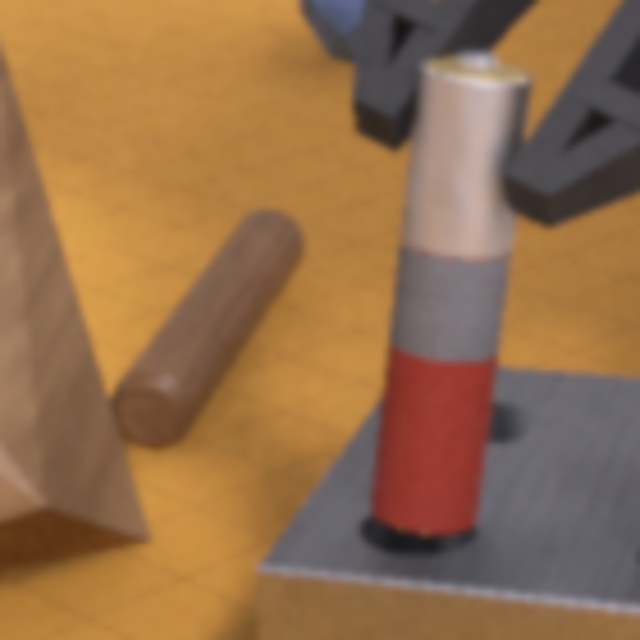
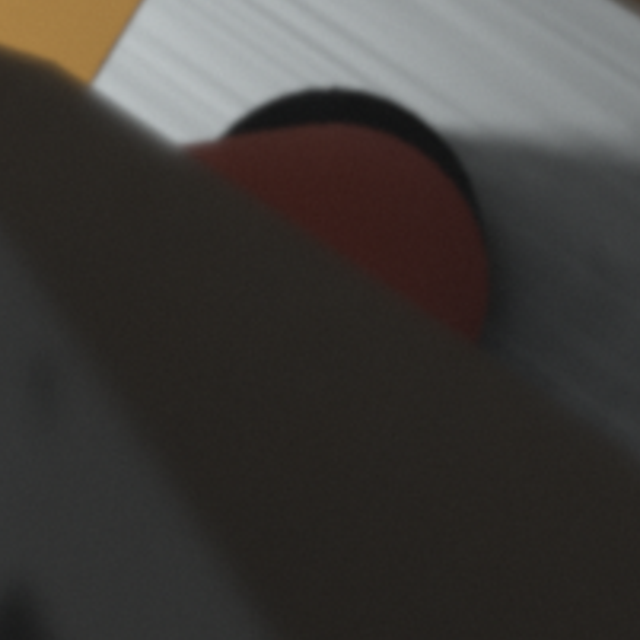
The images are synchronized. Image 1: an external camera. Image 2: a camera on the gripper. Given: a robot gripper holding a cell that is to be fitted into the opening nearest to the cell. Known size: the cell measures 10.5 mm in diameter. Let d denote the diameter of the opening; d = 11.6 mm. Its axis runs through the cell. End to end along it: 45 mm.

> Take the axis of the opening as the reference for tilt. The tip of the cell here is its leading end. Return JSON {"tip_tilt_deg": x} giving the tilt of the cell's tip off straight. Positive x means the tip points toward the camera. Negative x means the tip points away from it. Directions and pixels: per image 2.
{"tip_tilt_deg": -3}
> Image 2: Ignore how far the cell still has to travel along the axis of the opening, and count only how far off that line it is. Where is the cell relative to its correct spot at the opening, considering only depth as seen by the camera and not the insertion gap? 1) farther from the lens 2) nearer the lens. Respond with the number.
2
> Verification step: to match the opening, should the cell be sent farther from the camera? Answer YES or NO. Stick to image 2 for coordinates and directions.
YES
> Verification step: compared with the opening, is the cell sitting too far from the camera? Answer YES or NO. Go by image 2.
NO
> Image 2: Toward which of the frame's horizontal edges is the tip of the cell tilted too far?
Toward the top edge
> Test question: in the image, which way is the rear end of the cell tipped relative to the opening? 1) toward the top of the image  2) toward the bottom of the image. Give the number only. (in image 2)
2
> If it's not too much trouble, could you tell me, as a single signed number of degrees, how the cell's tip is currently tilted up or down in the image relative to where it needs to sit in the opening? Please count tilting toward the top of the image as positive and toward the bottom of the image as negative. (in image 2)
+8°
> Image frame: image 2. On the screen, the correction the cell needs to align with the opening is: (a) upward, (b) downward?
(a) upward
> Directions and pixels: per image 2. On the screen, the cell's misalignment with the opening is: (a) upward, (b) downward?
(b) downward
